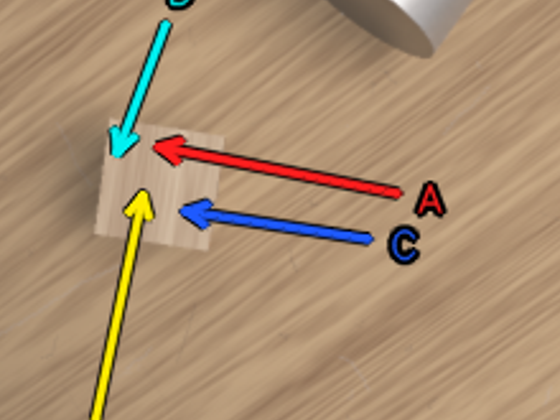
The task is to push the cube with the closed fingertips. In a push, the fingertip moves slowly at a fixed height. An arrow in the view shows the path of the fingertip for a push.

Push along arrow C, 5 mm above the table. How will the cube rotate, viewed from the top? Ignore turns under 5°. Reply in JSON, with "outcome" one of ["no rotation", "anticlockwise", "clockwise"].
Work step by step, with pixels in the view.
The push goes from (368, 239) to (185, 211).
In the view, it goes mostly left.
The center of mass is at (163, 186).
The push's line passes below the center of mass.
Pushing left, below the center of mass, turns it clockwise.
Answer: {"outcome": "clockwise"}
